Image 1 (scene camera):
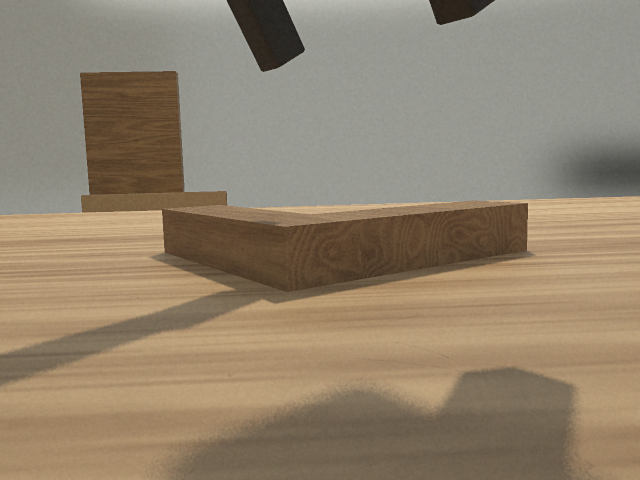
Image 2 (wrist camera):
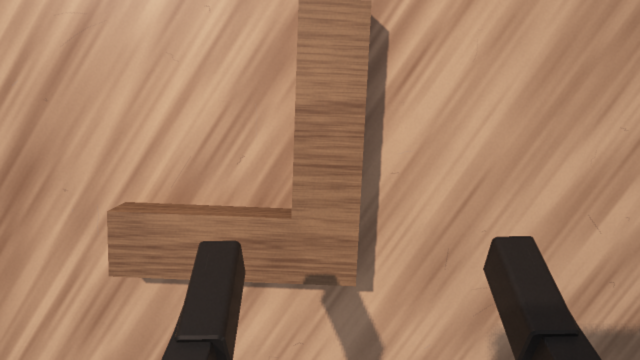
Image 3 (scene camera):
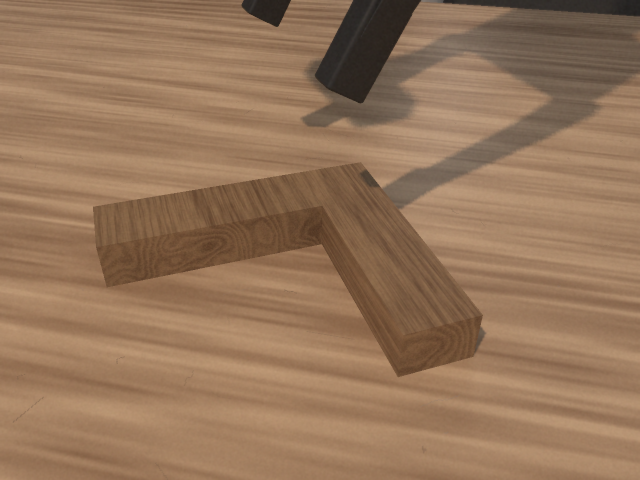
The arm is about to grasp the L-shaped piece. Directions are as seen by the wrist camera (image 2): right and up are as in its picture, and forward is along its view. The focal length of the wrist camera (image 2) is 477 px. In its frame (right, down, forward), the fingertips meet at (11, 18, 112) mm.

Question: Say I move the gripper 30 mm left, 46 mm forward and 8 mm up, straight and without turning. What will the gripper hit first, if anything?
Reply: The L-shaped piece

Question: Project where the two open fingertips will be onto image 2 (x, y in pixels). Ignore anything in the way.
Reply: (174, 210) and (346, 207)
